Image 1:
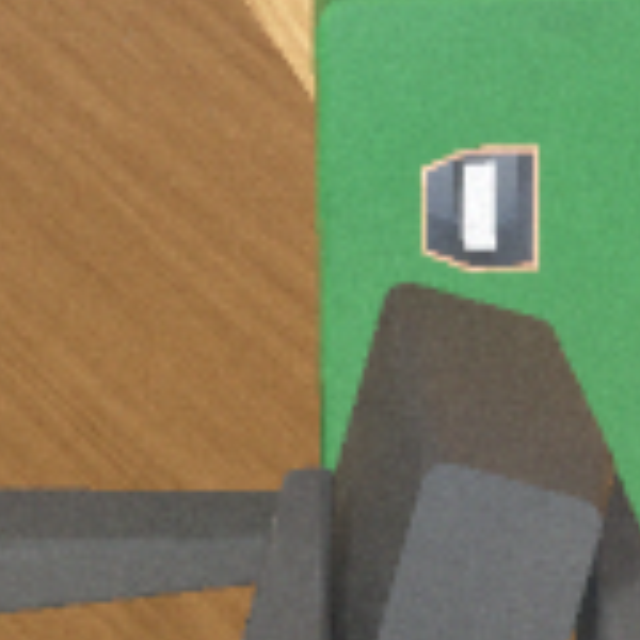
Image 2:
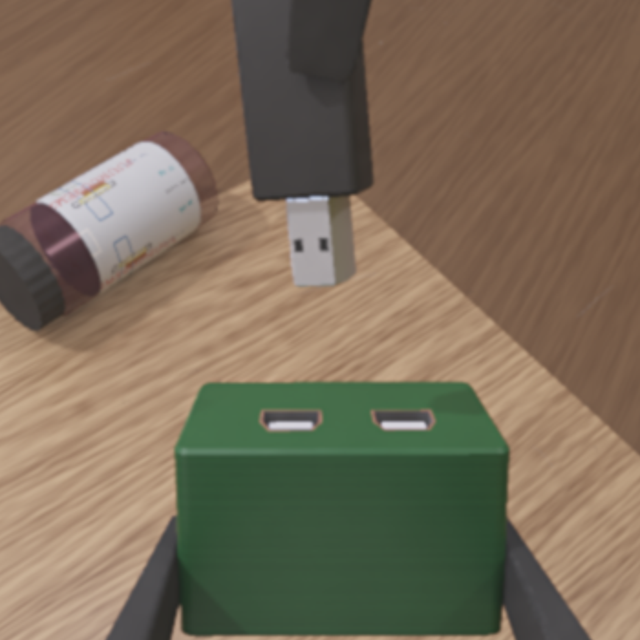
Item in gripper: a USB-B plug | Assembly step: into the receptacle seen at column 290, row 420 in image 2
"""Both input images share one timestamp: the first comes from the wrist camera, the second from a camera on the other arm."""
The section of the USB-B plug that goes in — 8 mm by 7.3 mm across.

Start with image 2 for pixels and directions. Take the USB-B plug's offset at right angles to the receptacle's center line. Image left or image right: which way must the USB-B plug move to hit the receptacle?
Image left
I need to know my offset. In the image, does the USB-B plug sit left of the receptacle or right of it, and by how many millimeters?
Right of it, 4.7 mm
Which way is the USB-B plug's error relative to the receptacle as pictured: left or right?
Right
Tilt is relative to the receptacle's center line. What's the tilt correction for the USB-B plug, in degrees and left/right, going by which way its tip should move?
5.1° left
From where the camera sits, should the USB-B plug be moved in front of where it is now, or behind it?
behind
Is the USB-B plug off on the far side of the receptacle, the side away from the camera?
No
